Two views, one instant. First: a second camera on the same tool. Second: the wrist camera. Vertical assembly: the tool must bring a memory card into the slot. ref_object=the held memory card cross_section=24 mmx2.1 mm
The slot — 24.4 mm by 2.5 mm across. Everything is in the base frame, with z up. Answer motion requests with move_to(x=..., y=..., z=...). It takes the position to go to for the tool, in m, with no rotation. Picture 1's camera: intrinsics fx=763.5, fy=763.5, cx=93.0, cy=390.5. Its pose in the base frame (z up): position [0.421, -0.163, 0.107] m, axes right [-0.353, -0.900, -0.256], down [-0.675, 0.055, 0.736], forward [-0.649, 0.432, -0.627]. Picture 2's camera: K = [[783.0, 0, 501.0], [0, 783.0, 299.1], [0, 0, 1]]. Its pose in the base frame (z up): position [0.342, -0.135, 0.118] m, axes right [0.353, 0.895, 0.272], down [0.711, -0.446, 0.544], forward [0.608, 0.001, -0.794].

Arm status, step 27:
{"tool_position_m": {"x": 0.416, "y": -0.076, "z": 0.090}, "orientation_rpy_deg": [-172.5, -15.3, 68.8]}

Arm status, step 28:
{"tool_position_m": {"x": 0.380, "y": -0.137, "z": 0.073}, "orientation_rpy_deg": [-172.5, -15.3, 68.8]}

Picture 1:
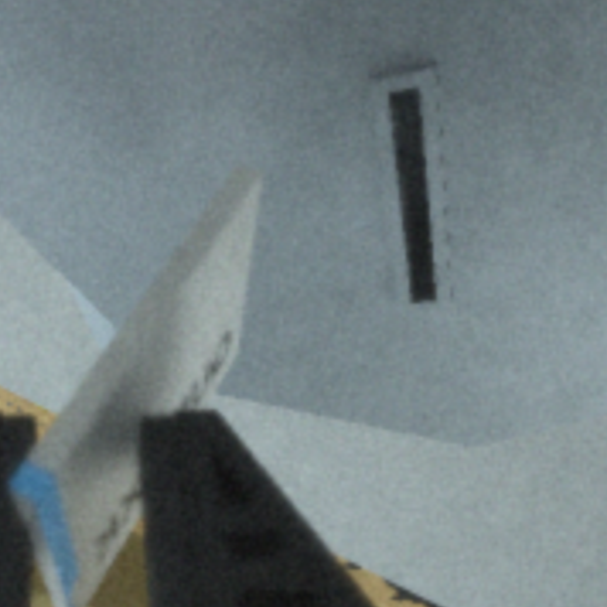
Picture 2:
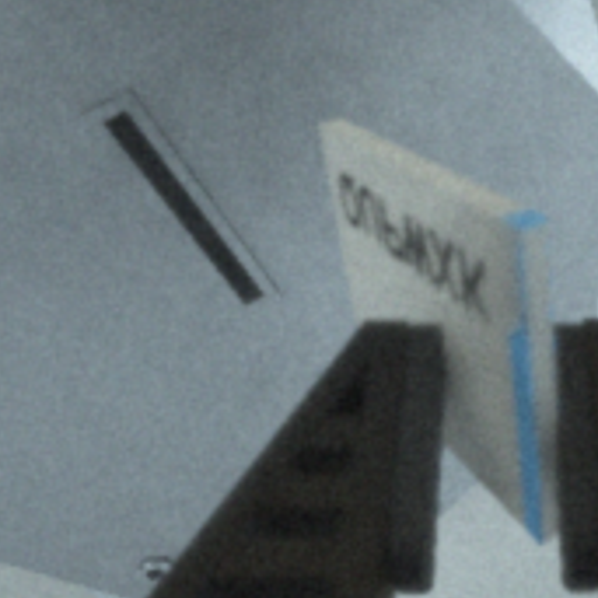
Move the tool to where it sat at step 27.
move_to(x=0.416, y=-0.076, z=0.090)
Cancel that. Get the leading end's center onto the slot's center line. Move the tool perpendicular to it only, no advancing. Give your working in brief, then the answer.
Now at {"x": 0.380, "y": -0.137, "z": 0.073}
Move by {"x": -0.005, "y": -0.015, "z": 0.000}
x: 0.380 - 0.005 = 0.375
y: -0.137 - 0.015 = -0.152
z: 0.073 + 0.000 = 0.073
Final answer: move_to(x=0.375, y=-0.152, z=0.073)
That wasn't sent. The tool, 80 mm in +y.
move_to(x=0.380, y=-0.057, z=0.073)
